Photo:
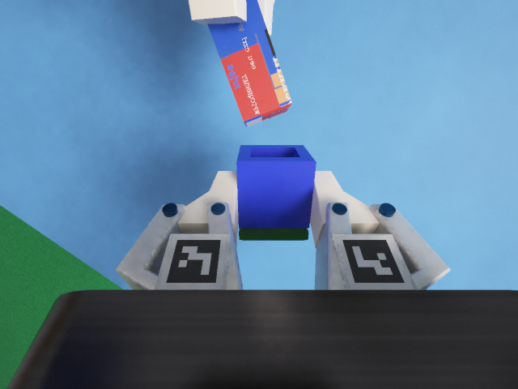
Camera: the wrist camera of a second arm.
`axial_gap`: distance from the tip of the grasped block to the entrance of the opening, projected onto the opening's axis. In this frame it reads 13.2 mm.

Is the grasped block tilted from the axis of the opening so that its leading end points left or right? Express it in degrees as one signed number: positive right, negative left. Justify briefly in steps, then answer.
Leading end at (267,117)
30 mm back along its center line: (238,34)
If it were straight, that would be at (269,18)
The difference has a component of 32.8 px left
At about 2.98 px/mm, that's 32.8 / 2.98 = 11.0 mm
Its back end leans asin(11.0 / 30) = 22° that way, so its leading end points right
Answer: 22

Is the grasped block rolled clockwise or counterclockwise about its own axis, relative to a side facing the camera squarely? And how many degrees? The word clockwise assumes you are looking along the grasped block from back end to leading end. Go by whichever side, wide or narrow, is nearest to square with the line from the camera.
5° counterclockwise

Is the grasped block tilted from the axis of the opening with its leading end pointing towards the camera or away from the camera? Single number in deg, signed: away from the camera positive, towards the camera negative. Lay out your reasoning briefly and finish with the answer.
If it were straight, the grasped block would be seen about 83° from end-on
It's seen about 97° from end-on
Its back end leans 97 - 83 = 14° away from the camera, so its leading end points towards the camera
Answer: -14

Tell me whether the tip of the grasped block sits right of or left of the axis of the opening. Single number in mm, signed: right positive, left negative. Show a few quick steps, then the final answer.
Leading end at (267,117), opening at (274,152)
Gap along the axis ≈ 13.2 mm
Pushed straight in, it lands at (266,152)
Its miss has a component of 7.2 px left
Scale that way ≈ 2.56 px/mm
Offset = 7.2 / 2.56 = 2.8 mm
Answer: -2.8

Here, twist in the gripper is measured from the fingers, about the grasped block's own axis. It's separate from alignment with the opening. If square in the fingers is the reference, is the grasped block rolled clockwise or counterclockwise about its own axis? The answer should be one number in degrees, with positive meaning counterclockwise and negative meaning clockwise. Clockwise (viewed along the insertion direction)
23
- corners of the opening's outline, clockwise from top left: (251,147), (294,147), (300,157), (250,157)
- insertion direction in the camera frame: [0.00, 0.91, 0.41]
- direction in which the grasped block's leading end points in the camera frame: [0.35, 0.93, 0.14]
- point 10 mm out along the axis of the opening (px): (274,125)
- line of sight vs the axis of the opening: 75°
